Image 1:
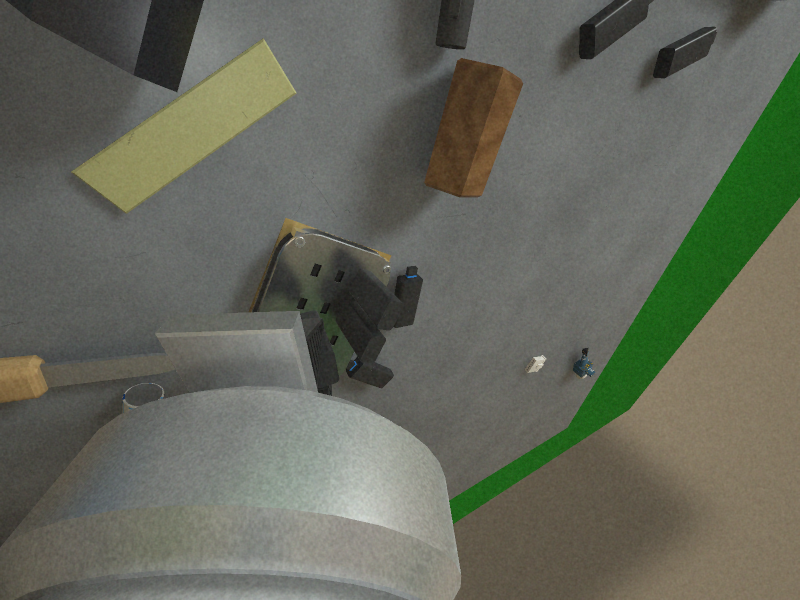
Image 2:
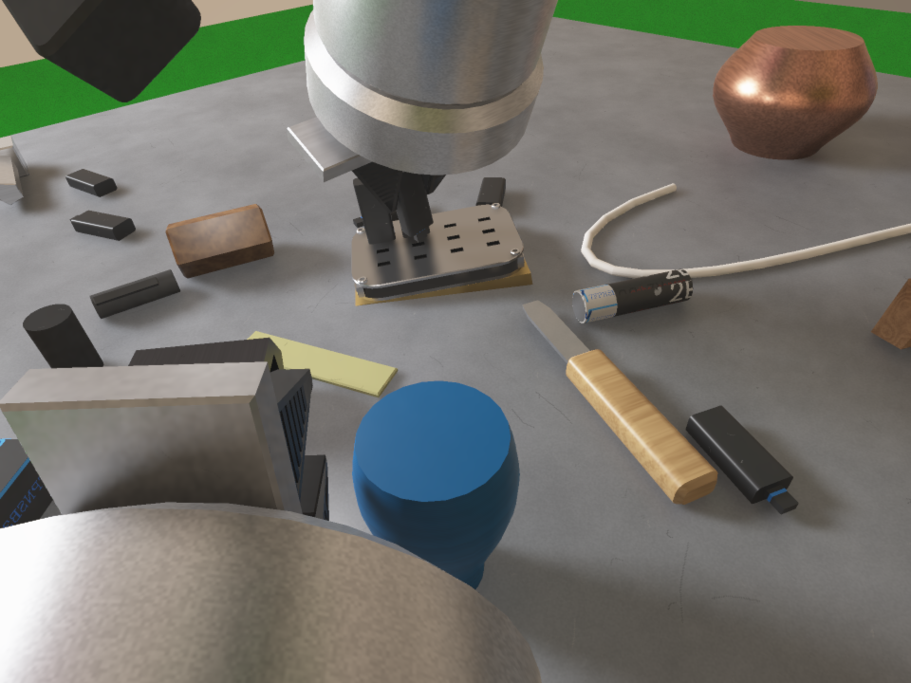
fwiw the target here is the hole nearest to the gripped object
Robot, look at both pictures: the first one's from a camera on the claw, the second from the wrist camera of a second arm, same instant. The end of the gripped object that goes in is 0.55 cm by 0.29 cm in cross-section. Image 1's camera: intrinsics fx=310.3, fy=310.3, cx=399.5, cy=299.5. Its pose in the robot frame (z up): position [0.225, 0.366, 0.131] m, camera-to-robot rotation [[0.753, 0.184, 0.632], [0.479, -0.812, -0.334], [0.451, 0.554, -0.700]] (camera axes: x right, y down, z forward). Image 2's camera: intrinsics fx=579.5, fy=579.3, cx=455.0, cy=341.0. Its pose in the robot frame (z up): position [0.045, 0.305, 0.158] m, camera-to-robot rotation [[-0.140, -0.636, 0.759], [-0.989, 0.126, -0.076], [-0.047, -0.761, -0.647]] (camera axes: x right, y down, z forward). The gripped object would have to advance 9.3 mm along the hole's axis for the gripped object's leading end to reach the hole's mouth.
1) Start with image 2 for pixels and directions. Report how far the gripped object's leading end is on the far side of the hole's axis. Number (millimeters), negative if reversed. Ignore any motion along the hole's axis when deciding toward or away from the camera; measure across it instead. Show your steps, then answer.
Image 2: tip at (421, 238), hole at (420, 256)
Image 1: tip at (308, 318), hole at (302, 304)
Let g be the gap along the axis, d the offset away from image 2's camera, and s the offset to the right in image 2
s ≈ 1.9 mm
In image 2 it looks 8.4 mm out along the axis: 0.85 g + 0.53 d = 8.4
In image 1 it looks -0.5 mm across the axis (right is positive): 0.74 d - 0.68 s = -0.5
Solving: g = 9.2 mm, d = 1.1 mm
Answer: 1.1
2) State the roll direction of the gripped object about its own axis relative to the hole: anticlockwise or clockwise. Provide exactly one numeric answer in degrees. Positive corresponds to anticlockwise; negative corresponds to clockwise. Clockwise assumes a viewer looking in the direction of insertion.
31
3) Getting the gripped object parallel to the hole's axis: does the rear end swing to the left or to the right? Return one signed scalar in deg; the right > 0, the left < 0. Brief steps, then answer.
Tip at (421, 238)
30 mm back along its center line: (406, 184)
If it were straight, that would be at (409, 178)
The difference has a component of 4.4 px to the left
At about 2.33 px/mm, that's 4.4 / 2.33 = 1.9 mm
Its rear end leans asin(1.9 / 30) = 4° that way, so its tip points to the right
Answer: 4
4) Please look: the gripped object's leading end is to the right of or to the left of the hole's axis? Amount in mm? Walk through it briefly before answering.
Tip at (421, 238), hole at (420, 256)
Gap along the axis ≈ 9.3 mm
Pushed straight in, it lands at (424, 255)
Its miss has a component of 4.0 px to the right
Scale that way ≈ 2.11 px/mm
Offset = 4.0 / 2.11 = 1.9 mm
Answer: Right, 1.9 mm
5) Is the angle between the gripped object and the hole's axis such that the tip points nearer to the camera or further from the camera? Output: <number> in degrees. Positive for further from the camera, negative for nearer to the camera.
9
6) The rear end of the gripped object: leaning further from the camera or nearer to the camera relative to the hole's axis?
Nearer
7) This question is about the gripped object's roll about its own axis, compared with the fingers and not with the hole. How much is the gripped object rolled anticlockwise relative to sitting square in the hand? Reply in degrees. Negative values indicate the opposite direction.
0
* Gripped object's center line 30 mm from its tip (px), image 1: (320, 355)
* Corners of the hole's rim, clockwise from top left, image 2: (414, 256), (426, 254), (426, 257), (414, 259)
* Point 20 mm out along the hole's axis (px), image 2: (413, 219)
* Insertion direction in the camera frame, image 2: [0.13, 0.75, 0.65]
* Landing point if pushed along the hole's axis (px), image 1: (302, 307)
